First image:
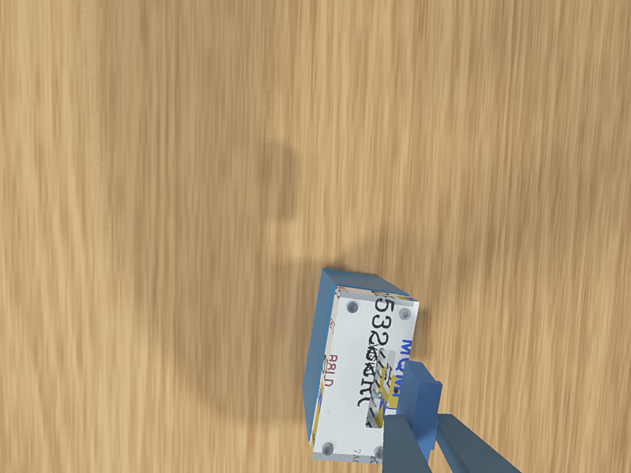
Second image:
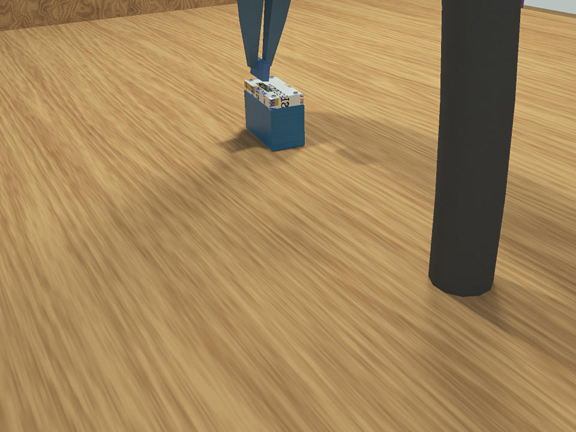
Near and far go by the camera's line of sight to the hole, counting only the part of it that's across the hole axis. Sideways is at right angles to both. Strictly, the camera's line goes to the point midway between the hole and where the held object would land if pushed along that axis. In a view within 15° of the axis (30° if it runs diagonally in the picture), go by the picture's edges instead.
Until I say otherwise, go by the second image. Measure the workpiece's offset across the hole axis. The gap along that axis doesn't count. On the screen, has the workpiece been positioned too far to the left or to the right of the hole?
It has been positioned too far to the left.

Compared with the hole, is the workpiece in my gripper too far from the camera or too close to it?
It's too close to the camera.

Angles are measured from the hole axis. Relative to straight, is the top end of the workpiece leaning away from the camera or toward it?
It leans 3 degrees away from the camera.

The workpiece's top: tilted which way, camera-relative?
Away from the camera.

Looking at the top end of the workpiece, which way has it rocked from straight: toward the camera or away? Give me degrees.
Away from the camera, 3°

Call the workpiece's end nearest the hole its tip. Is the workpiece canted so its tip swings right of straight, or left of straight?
Left

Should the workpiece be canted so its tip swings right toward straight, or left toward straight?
Right

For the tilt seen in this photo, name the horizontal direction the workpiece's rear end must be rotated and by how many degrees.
Left, 7°
